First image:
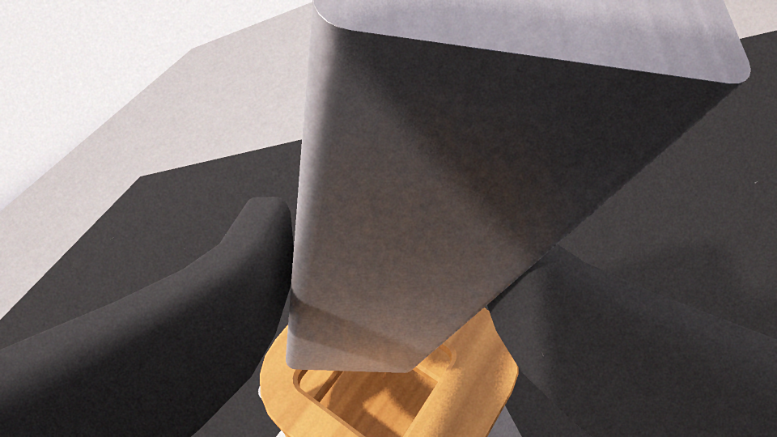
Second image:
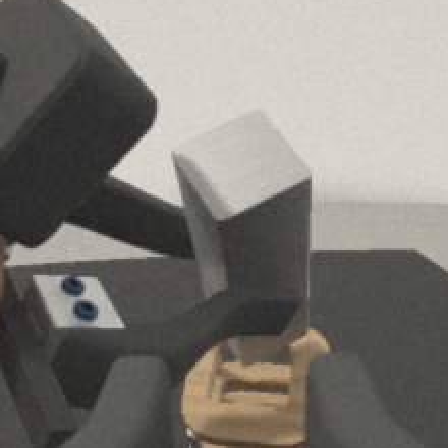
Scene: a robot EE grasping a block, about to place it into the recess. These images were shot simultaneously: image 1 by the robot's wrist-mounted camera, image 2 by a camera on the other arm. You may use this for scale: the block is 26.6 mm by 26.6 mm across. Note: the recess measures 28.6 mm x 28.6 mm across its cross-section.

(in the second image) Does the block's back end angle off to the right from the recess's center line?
No
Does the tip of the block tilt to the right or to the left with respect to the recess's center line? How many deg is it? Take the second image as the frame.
2° right
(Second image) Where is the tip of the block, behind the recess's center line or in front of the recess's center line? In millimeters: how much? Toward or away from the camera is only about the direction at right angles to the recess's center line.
6.6 mm behind
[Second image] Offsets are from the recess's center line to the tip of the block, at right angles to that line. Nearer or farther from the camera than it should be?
farther
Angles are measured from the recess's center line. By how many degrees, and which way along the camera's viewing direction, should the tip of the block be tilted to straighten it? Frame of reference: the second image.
13° toward the camera
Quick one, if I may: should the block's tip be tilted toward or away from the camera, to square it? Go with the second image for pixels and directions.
Toward
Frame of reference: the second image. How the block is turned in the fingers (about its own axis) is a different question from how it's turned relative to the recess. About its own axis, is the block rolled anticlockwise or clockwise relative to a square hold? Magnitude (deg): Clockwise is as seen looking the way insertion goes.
1° clockwise
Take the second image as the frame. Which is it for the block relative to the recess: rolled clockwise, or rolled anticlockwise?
Anticlockwise
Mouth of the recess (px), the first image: (375, 366)
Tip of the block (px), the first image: (352, 308)
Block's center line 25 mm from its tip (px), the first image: (370, 265)
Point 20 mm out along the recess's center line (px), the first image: (373, 333)
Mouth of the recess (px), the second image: (252, 371)
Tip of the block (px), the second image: (258, 321)
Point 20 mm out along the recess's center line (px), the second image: (250, 338)
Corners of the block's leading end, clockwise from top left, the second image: (207, 310), (271, 276), (310, 333), (244, 369)
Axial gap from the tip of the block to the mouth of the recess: 20.6 mm
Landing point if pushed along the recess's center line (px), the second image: (259, 356)
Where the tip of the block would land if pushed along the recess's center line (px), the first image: (357, 343)
